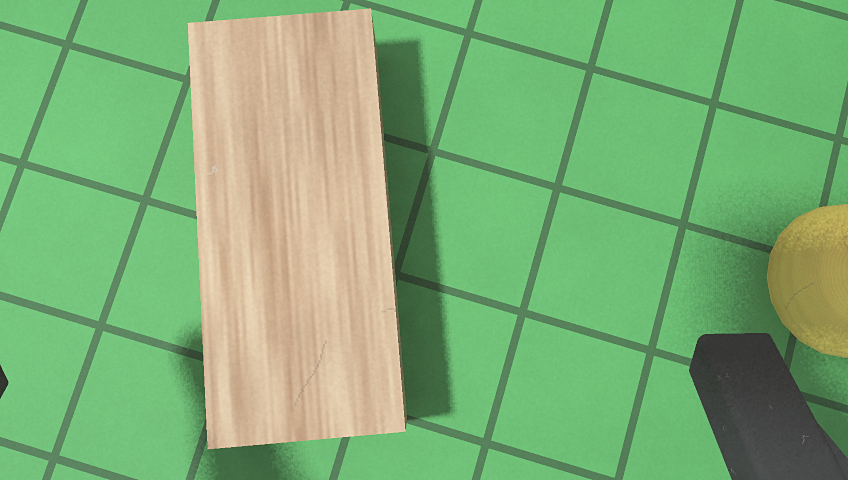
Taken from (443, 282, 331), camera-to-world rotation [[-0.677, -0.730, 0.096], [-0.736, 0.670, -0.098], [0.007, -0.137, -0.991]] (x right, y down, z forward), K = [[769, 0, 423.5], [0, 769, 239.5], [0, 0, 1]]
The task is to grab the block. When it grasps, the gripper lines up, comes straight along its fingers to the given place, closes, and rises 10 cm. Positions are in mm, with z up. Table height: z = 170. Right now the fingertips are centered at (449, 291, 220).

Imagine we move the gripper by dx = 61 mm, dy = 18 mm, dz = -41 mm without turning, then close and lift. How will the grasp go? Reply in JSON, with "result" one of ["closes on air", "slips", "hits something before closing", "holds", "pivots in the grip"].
{"result": "hits something before closing"}

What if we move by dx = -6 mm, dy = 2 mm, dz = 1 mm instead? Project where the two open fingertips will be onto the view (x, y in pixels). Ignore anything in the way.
(14, 409) and (717, 397)
